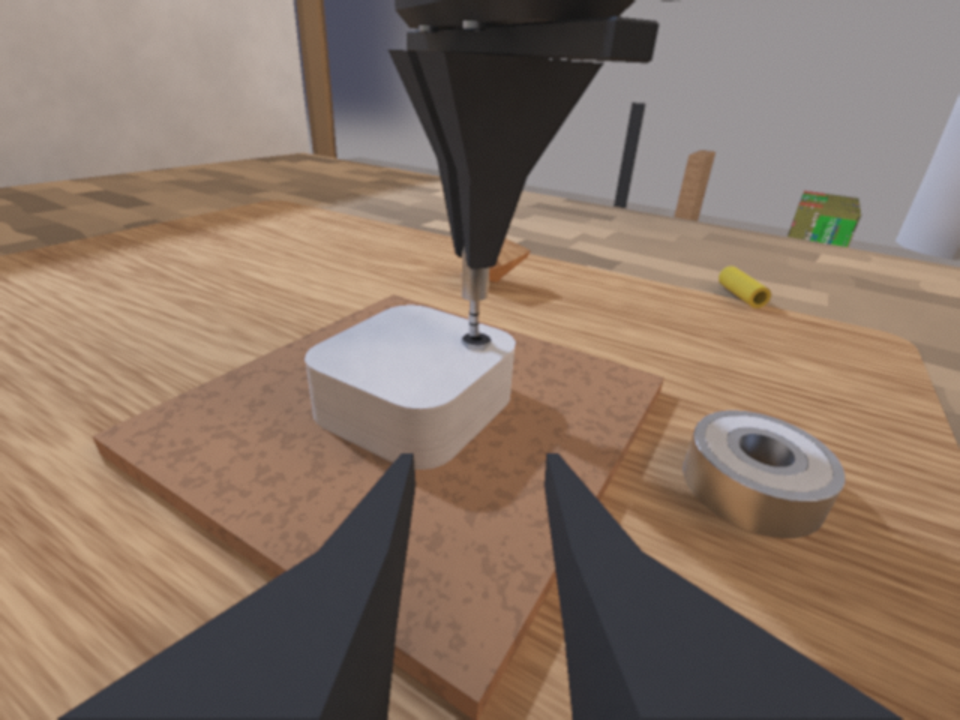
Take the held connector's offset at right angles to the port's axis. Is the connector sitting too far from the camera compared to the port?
Yes
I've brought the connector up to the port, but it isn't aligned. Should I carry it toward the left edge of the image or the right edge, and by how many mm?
The right edge, 1.0 mm
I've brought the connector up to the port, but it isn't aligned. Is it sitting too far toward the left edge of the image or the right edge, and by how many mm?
The left edge, 1.0 mm
